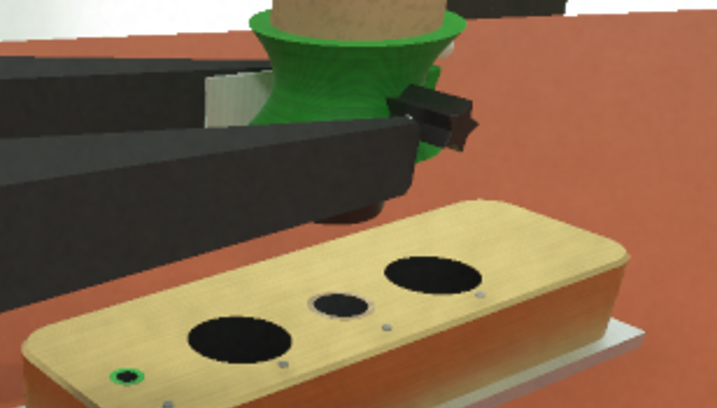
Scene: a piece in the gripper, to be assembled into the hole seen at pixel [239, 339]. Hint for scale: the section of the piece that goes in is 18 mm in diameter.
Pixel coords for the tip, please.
x=331, y=207
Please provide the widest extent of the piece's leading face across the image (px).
97 px
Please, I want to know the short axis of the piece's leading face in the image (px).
34 px
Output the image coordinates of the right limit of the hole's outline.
x=292, y=342
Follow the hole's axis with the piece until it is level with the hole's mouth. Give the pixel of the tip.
x=315, y=340
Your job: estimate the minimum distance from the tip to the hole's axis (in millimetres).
15 mm
